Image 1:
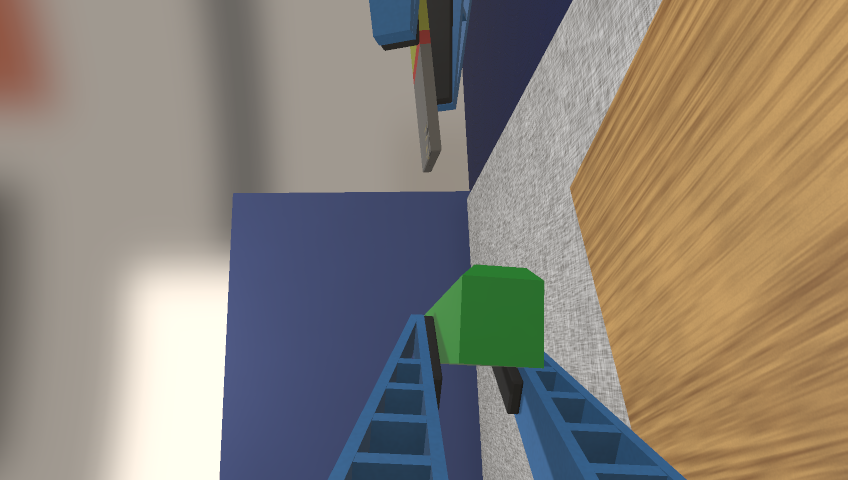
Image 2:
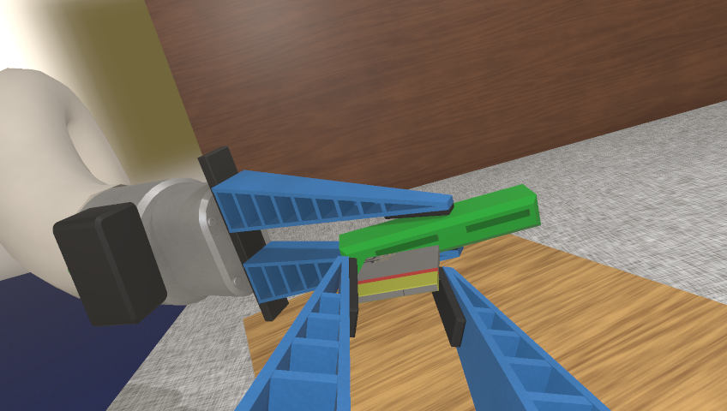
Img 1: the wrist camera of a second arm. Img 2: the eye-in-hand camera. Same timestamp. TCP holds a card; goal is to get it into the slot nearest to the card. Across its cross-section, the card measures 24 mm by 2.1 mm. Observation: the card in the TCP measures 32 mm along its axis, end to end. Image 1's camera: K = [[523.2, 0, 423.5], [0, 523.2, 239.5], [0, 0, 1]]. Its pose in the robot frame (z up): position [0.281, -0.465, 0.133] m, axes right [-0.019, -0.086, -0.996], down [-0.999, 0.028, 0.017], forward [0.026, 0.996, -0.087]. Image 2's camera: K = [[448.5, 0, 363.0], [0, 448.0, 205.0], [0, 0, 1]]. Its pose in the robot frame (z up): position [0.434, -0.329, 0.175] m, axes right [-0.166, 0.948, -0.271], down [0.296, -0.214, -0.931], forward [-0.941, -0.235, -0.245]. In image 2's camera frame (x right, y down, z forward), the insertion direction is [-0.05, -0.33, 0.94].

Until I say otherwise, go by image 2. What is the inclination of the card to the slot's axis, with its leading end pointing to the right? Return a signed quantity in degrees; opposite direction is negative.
+10

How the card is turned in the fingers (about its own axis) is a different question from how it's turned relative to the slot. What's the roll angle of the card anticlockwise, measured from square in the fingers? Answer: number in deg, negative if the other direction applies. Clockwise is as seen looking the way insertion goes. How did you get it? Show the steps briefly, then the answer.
Across its leading end, its midline runs from (367, 260) to (439, 247)
Square in the fingers, that would run from (366, 248) to (439, 260)
So it's rolled about 21° anticlockwise
Answer: +21

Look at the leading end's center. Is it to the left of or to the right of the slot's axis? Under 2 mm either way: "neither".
left

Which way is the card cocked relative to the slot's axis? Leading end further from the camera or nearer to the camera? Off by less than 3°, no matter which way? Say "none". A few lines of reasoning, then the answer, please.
Leading end at (402, 254)
30 mm back along its center line: (392, 291)
If it were straight, that would be at (417, 304)
The difference has a component of 17.7 px nearer to the camera
At about 3.33 px/mm, that's 17.7 / 3.33 = 5.3 mm
Its tail end leans asin(5.3 / 30) = 10° that way, so its leading end points further from the camera
Answer: further

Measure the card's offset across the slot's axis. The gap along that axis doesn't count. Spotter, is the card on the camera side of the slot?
Yes

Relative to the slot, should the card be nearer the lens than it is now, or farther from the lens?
Farther

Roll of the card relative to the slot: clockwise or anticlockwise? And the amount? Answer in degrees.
clockwise, 1°
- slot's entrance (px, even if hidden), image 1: (470, 285)
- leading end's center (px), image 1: (431, 162)
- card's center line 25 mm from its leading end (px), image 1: (419, 47)
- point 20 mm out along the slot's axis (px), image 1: (473, 194)
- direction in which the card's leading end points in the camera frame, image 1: [0.10, 0.99, -0.03]
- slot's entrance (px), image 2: (407, 245)
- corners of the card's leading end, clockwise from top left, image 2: (366, 257), (438, 244), (439, 250), (367, 263)
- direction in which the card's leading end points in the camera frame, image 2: [0.17, -0.22, 0.96]
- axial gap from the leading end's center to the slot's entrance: 25.2 mm
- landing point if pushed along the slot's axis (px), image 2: (393, 225)
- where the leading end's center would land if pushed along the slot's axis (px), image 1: (424, 280)

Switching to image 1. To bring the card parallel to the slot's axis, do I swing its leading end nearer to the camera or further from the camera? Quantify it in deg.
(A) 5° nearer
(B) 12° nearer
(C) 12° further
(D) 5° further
B

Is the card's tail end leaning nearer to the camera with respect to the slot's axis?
yes
